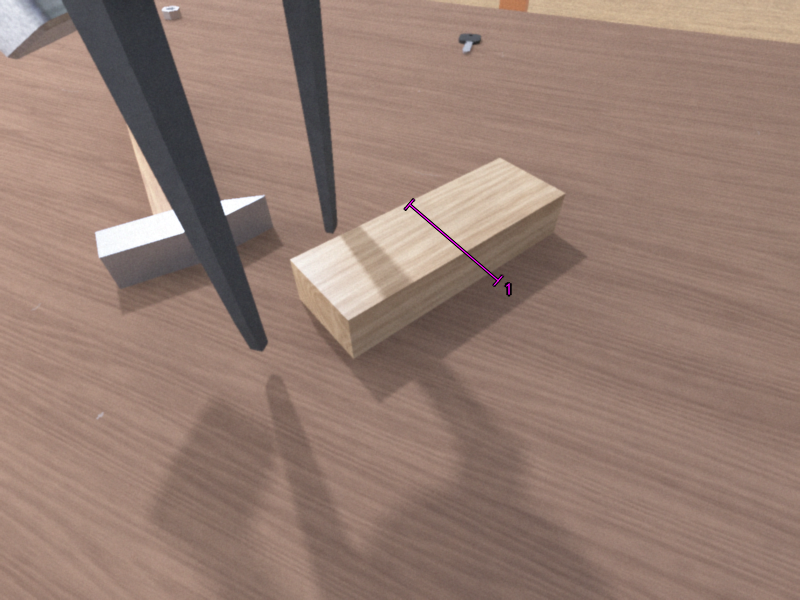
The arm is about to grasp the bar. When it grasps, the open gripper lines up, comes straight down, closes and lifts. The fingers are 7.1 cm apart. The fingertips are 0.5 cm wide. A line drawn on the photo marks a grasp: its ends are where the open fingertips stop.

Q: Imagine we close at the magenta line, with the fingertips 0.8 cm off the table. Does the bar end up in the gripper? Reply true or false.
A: true
